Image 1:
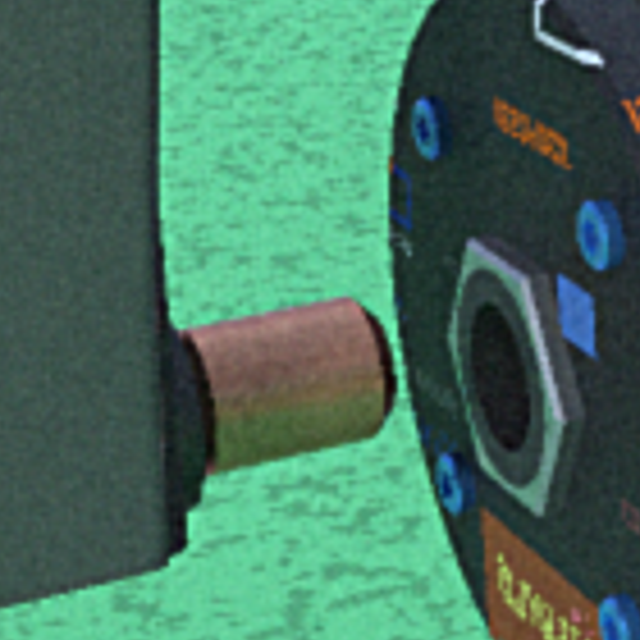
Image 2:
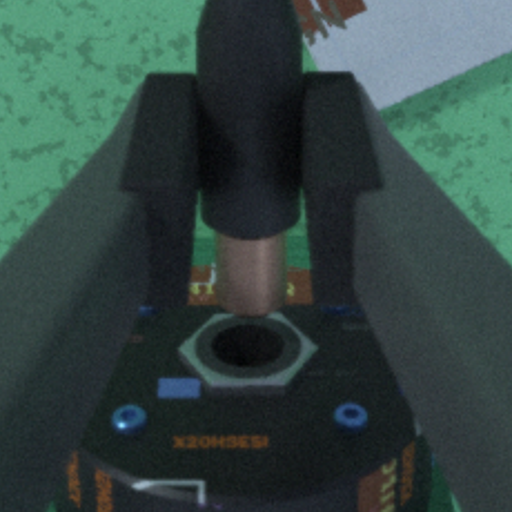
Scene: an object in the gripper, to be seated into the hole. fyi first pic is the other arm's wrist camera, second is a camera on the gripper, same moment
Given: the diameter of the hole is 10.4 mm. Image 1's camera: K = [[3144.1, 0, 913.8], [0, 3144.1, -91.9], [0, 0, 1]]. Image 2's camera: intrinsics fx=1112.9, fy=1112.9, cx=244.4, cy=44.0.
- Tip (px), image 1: x=378, y=363
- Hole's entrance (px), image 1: x=500, y=377
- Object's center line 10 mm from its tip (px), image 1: x=232, y=394
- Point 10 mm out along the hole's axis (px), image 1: x=359, y=408
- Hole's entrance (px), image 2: x=248, y=345
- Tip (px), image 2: x=251, y=304
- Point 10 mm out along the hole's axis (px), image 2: x=247, y=283
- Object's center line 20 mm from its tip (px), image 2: x=250, y=171
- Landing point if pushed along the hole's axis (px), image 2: x=251, y=357
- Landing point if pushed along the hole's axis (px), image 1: x=494, y=338
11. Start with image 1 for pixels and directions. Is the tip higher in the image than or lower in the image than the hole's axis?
Higher
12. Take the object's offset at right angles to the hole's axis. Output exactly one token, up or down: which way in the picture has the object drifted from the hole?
up
